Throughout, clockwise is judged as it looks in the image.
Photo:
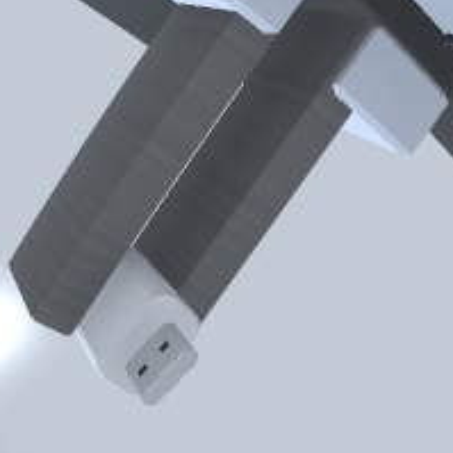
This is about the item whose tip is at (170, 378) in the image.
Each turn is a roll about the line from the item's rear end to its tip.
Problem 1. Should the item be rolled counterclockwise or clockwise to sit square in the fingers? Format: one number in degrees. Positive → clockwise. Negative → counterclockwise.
-9
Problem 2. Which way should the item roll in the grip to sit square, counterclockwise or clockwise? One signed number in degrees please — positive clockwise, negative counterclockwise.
-9
